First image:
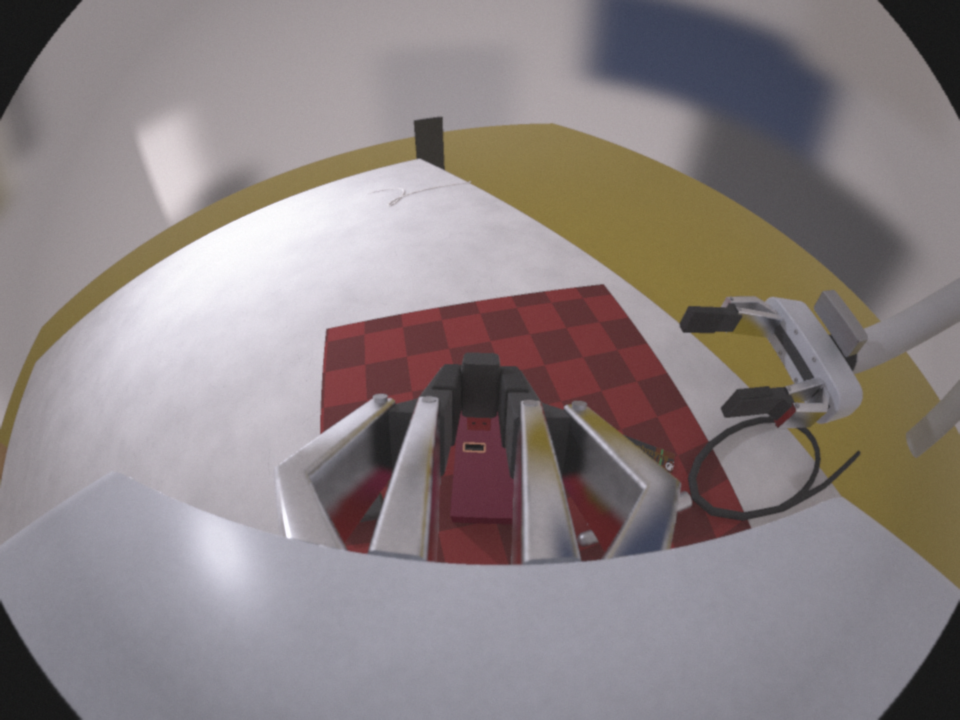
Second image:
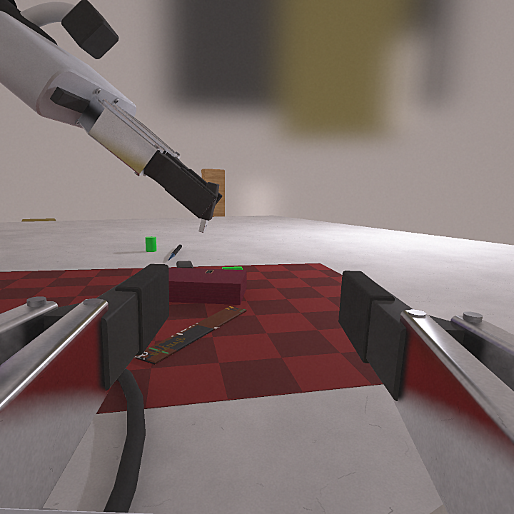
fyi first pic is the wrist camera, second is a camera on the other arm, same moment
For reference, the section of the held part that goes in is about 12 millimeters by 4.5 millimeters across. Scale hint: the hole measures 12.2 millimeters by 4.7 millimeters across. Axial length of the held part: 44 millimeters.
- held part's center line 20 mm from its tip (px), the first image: [479, 399]
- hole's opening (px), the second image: [209, 271]
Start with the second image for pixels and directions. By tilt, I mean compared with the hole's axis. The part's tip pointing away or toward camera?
away
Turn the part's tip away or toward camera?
toward
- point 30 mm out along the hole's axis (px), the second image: [209, 239]
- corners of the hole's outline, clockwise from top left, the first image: [464, 443], [484, 444], [484, 451], [464, 450]
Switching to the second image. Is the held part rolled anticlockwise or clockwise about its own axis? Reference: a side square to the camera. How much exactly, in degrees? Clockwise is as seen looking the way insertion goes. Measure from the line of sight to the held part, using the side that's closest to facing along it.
Can't tell exactly from this view: probably between 31° clockwise and 4° anticlockwise. I'd look again from closer, or from another side.
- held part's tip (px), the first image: [478, 427]
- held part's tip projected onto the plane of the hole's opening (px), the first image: [478, 456]
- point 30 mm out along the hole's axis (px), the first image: [474, 424]
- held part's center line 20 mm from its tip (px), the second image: [207, 209]
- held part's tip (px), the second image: [202, 231]
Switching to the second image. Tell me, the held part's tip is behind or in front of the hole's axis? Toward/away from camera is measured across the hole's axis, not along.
in front
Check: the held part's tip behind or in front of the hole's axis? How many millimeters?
2 mm in front
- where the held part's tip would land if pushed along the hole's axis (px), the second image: [202, 272]
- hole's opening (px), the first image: [474, 447]
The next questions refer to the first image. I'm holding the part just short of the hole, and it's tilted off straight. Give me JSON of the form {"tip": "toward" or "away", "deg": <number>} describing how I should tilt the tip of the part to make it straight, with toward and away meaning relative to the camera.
{"tip": "away", "deg": 14}
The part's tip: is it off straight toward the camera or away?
Toward, by 14°.
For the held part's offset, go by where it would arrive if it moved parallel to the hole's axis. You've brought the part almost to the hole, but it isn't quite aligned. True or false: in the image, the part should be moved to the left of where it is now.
True
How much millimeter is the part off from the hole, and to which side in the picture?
3 mm to the right
